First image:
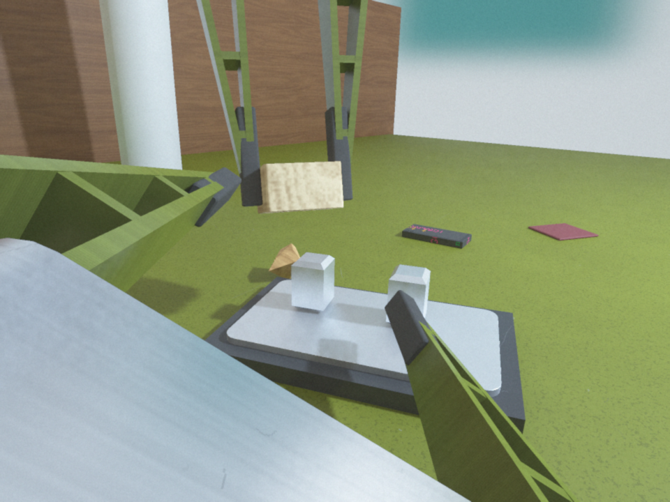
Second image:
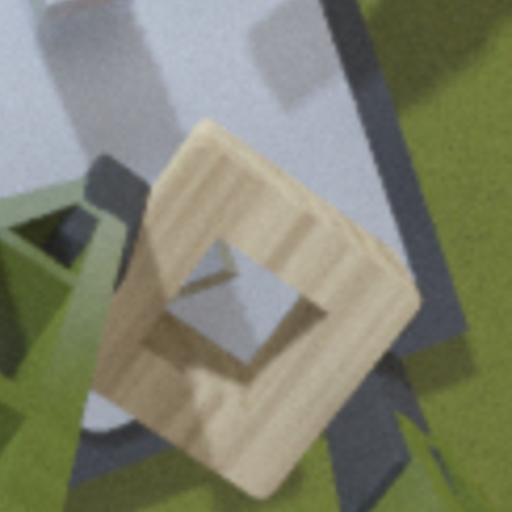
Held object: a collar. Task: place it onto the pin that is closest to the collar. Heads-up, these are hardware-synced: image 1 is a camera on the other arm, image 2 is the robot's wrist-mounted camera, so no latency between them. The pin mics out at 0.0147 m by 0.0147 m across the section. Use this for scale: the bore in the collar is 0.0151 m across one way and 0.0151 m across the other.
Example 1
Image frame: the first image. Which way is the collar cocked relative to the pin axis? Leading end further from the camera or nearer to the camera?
Nearer

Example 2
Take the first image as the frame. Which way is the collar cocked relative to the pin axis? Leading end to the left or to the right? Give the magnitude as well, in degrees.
Right, 3.9°

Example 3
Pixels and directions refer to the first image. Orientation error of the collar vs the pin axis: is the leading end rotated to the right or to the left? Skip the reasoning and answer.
Right

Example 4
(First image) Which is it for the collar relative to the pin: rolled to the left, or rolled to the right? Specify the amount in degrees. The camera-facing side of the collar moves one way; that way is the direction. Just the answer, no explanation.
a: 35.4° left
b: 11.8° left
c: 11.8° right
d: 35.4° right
d
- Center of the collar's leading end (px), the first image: (298, 210)
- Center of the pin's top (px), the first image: (313, 257)
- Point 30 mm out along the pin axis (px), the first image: (313, 189)
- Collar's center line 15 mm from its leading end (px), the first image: (295, 174)
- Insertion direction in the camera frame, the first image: [-0.01, 0.94, 0.34]
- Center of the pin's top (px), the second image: (176, 246)
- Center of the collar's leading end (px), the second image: (233, 284)
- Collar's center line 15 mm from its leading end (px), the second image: (234, 320)
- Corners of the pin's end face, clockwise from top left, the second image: (127, 223), (199, 197), (225, 268), (153, 295)
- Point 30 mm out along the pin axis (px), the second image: (206, 251)
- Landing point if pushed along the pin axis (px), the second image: (209, 276)
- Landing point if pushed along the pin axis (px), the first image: (298, 258)
